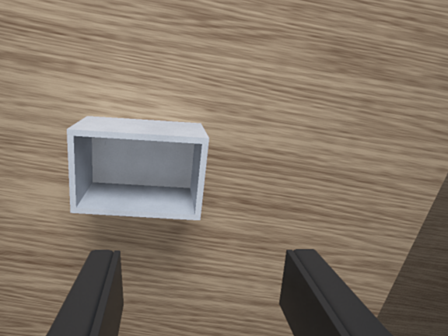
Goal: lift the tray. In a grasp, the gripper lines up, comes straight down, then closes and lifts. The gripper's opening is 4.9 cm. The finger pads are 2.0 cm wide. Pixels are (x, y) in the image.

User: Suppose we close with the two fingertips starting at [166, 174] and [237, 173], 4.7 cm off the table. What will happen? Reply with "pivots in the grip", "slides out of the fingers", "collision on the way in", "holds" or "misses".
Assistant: holds
